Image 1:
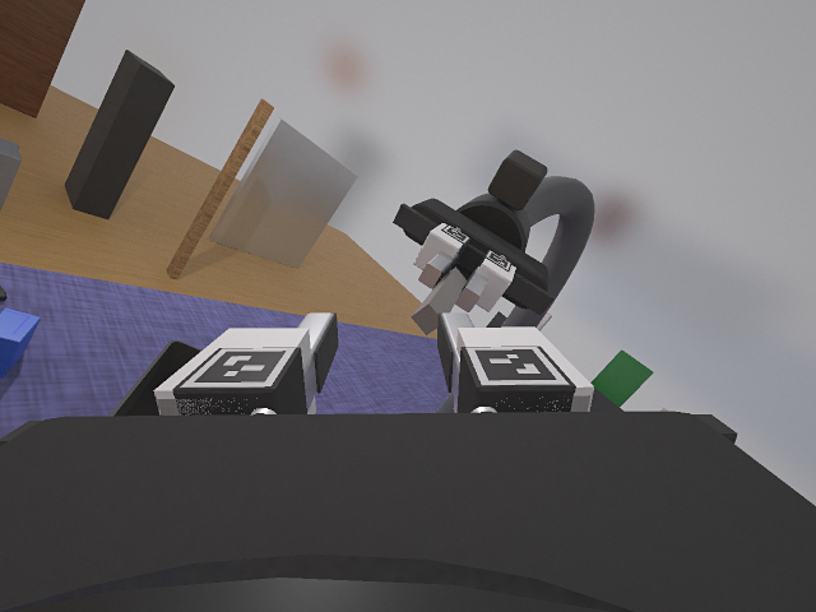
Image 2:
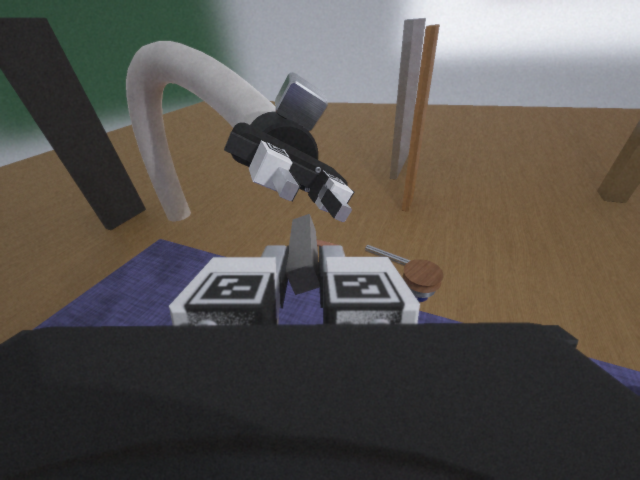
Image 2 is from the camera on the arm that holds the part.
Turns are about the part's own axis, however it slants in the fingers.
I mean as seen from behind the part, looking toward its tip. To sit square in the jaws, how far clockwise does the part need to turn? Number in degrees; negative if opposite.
+19
